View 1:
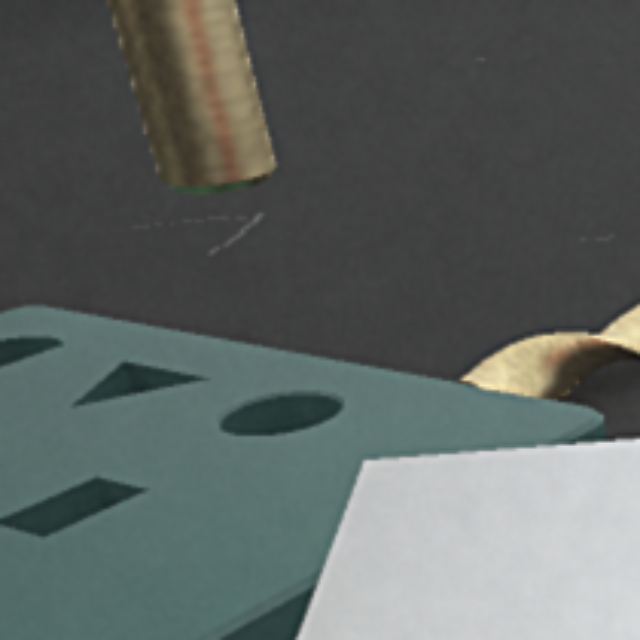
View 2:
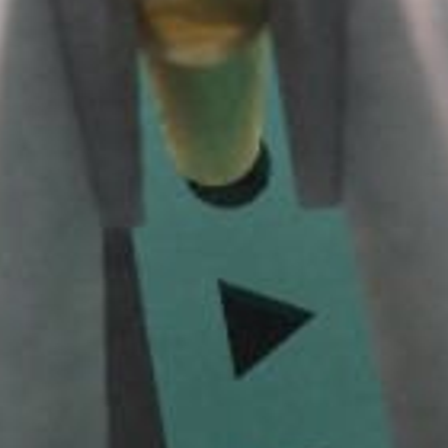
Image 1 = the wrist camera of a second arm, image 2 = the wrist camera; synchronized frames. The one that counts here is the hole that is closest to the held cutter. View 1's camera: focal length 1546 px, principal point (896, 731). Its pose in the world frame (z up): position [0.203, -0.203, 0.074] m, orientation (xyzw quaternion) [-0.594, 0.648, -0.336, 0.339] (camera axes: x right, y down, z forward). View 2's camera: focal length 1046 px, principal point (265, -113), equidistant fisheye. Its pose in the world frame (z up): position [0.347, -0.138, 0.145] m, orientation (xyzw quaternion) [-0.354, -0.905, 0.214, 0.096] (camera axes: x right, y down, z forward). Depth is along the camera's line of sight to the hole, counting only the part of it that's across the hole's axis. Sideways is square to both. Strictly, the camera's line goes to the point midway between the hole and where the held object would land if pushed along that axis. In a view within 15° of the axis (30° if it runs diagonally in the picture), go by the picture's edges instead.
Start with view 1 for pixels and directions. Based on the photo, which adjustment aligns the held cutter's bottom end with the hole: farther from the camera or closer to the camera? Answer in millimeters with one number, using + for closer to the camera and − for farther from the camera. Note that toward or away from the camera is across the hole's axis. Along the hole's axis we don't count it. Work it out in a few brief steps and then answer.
Leading end at (221, 183), hole at (280, 412)
Gap along the axis ≈ 18.5 mm
Pushed straight in, it lands at (280, 404)
Its miss has a component of 8.0 px farther from the camera
Scale that way ≈ 3.93 px/mm
Offset = 8.0 / 3.93 = 2.0 mm
Answer: +2.0
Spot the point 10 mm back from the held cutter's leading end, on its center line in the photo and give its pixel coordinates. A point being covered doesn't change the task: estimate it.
(184, 47)
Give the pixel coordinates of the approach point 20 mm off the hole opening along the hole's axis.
(215, 169)
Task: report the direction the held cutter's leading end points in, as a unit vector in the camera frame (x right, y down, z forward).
[0.04, 0.84, 0.55]
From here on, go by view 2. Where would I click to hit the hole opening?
(227, 165)
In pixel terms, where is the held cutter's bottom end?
(214, 143)
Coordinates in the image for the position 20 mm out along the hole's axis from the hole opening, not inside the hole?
(225, 122)
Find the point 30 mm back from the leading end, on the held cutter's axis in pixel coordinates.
(204, 47)
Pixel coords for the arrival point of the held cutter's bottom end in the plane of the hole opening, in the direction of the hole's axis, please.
(218, 179)
